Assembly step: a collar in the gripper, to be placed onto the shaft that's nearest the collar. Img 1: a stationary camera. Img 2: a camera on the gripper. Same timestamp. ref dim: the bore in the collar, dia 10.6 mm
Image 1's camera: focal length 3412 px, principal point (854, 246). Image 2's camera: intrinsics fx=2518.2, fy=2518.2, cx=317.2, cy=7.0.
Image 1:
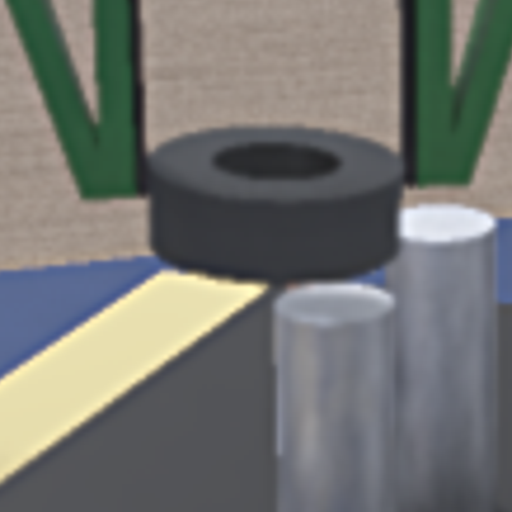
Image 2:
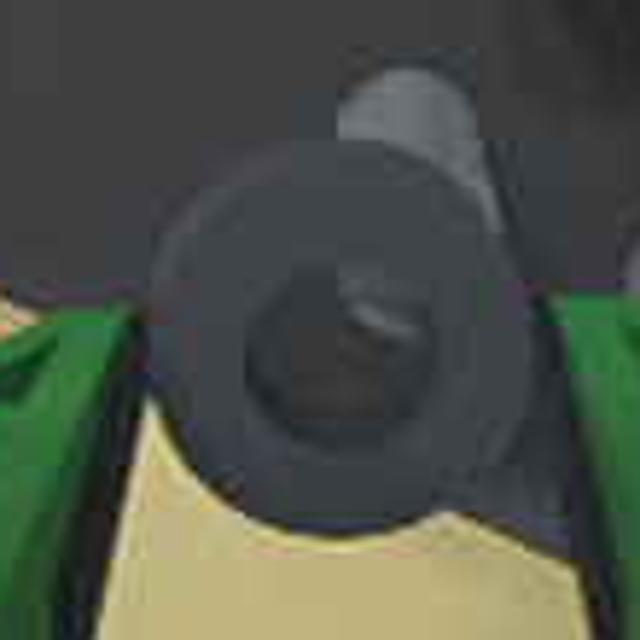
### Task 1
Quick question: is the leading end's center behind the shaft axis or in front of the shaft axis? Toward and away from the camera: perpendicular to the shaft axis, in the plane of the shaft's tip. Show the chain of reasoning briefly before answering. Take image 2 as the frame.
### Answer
Image 2: leading end at (335, 315), shaft at (419, 257)
Image 1: leading end at (275, 246), shaft at (334, 303)
Let g be the gap along the axis, d the offset away from image 2's camera, and s the offset to the right in image 2
s ≈ -4.8 mm
In image 2 it looks 2.7 mm out along the axis: 0.29 g + 0.96 d + 0.06 s = 2.7
In image 1 it looks 4.8 mm out along the axis: 0.94 g - 0.34 d + 0.03 s = 4.8
Solving: g = 5.8 mm, d = 1.4 mm
Final answer: behind

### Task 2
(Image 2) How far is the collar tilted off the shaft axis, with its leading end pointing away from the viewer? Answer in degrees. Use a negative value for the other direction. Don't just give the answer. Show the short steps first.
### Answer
If it were straight, the collar would be seen about 18° from end-on
It's seen about 18° from end-on
Its rear end leans 18 - 18 = 0°
Final answer: 0
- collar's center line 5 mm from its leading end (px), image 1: (276, 187)
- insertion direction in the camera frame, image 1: [-0.03, 0.95, 0.32]
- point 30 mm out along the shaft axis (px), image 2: (438, 445)
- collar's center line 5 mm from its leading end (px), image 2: (339, 343)
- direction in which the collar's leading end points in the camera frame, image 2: [-0.03, -0.19, 0.98]
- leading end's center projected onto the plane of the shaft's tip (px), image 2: (336, 284)
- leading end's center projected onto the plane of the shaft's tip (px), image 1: (276, 312)
